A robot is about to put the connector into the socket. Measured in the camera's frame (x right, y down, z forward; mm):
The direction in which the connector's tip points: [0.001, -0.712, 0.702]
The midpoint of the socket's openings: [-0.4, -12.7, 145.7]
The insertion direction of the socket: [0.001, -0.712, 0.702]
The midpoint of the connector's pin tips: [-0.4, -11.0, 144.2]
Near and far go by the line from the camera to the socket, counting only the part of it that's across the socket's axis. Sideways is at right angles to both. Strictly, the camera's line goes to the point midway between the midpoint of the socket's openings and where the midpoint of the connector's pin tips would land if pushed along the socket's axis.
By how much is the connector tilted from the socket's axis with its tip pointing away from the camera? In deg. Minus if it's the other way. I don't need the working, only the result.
0
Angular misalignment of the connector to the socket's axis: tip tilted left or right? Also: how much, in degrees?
0 degrees
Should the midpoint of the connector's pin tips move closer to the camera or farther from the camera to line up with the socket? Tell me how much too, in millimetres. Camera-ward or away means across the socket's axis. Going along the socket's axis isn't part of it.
0.1 mm closer
